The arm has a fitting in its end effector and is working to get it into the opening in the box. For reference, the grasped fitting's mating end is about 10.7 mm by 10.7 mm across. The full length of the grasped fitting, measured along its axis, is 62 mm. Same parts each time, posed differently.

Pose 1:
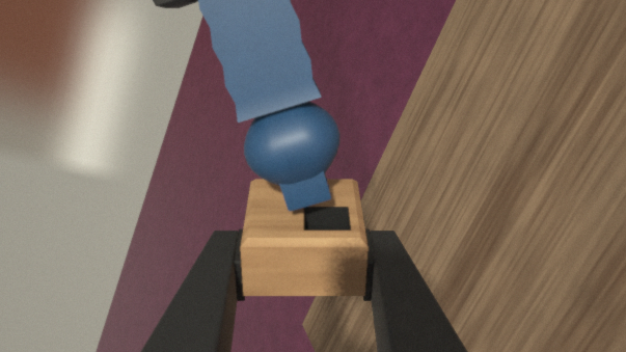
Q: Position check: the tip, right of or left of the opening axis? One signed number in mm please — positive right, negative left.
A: -4.3
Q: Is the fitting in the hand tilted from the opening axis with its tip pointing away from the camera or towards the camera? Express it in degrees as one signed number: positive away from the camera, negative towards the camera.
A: -13
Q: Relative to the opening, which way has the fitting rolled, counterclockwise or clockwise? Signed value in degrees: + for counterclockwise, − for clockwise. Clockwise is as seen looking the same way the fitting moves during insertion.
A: +3
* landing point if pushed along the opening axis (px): (309, 215)

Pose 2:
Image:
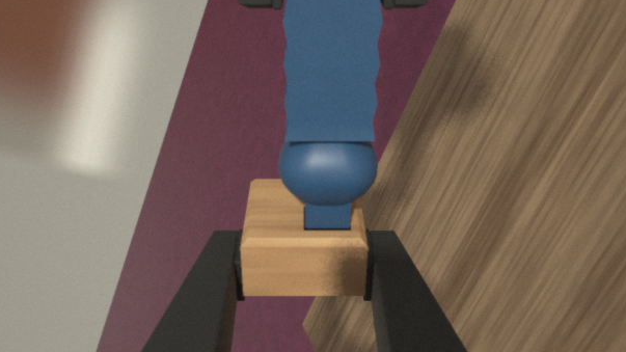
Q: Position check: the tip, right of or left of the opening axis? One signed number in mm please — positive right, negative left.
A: 0.0
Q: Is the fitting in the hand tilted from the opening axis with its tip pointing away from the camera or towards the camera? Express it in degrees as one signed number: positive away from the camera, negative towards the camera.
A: 0
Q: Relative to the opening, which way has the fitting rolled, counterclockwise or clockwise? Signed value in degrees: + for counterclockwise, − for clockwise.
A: 0
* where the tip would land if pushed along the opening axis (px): (326, 218)

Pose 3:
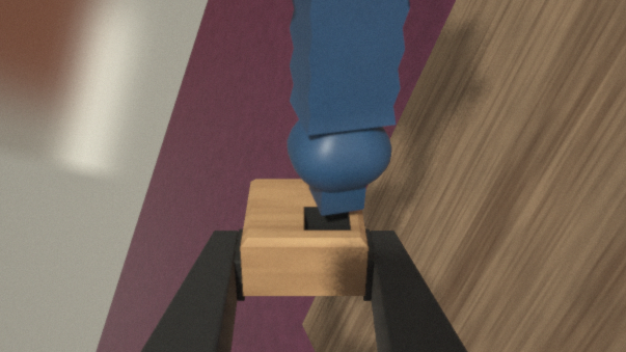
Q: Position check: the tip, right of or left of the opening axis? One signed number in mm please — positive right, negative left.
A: +2.2
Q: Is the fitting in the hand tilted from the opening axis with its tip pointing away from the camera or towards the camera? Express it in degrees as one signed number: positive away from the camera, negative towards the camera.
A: +7
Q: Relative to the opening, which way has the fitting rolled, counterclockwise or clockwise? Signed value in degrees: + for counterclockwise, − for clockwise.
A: +15
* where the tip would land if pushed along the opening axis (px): (335, 217)

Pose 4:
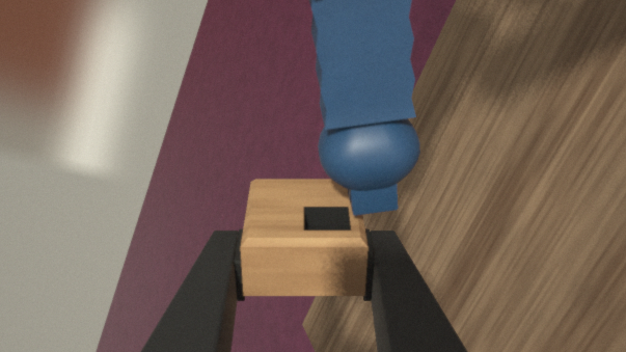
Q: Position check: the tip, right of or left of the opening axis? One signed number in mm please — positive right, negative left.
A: +11.0
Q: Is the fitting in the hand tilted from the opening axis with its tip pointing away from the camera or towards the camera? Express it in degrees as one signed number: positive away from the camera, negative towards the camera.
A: +1
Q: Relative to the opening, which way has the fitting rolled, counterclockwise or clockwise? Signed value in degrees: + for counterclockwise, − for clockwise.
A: +3
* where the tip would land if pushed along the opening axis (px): (371, 218)

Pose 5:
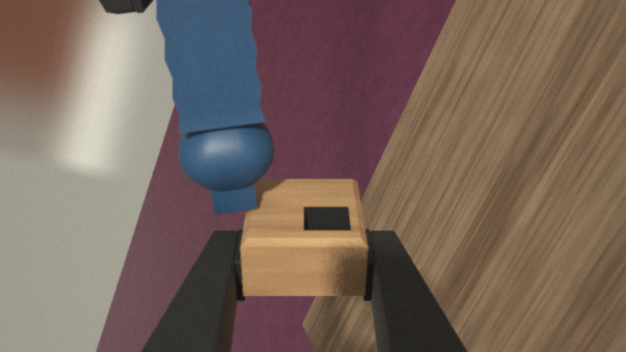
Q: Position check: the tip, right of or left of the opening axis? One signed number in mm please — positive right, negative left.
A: -23.2
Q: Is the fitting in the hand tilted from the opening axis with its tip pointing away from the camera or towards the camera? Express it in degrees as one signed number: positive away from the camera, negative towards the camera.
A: +1
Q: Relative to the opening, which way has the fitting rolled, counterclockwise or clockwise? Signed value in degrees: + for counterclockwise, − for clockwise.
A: +9
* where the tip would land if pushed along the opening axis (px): (234, 203)

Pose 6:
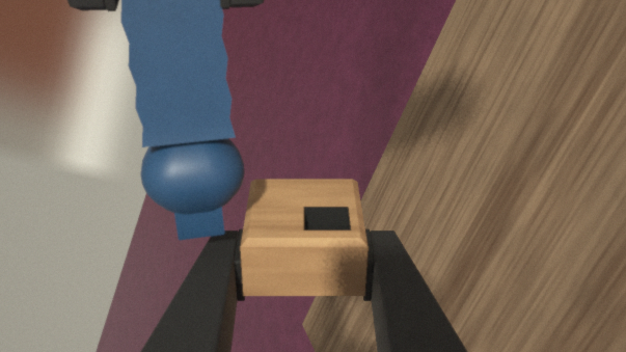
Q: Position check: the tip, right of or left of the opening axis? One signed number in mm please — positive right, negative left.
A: -30.8
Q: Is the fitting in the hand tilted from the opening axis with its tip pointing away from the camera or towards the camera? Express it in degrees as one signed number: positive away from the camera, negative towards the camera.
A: -5
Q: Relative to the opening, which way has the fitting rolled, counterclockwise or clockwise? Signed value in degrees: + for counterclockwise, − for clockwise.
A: +12
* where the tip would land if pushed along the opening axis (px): (200, 230)

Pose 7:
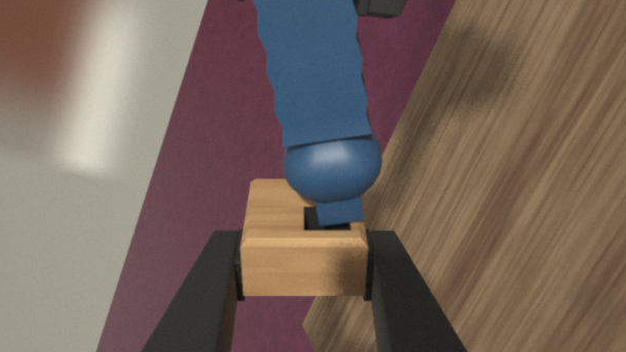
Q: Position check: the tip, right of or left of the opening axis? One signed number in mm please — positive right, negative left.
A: +3.5
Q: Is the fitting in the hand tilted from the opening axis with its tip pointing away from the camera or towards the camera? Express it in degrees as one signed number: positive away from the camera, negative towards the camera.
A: +4
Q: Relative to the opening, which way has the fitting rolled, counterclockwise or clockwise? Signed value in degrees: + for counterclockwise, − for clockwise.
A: -1
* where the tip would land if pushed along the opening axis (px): (340, 216)

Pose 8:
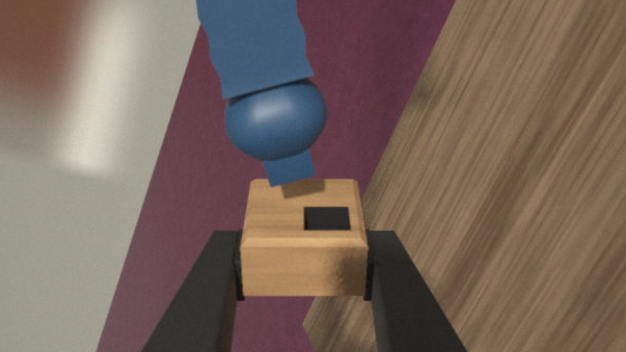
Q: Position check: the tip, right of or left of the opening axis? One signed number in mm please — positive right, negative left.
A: -9.0
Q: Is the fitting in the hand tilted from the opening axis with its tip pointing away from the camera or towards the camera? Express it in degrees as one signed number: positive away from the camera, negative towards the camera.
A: +1
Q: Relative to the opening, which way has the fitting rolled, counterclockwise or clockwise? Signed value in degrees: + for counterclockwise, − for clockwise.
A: +9
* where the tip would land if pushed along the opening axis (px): (290, 218)
